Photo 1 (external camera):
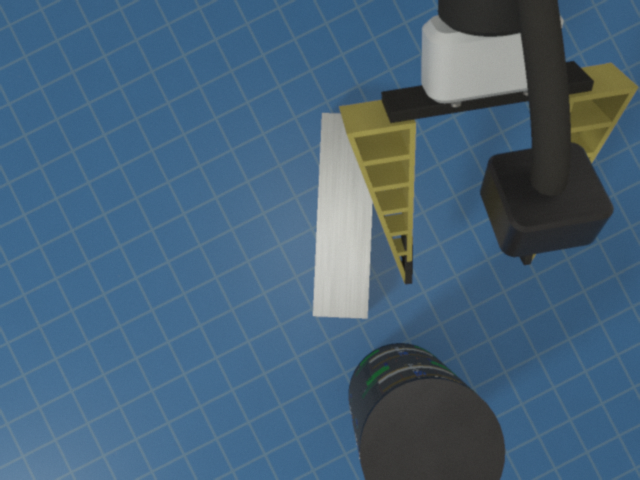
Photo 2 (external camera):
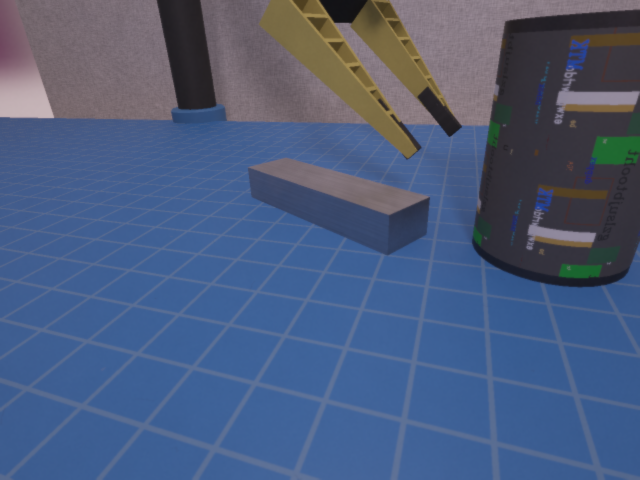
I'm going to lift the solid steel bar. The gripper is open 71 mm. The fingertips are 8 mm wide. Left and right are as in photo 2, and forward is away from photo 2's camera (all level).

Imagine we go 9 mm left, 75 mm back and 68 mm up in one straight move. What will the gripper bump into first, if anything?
Nothing
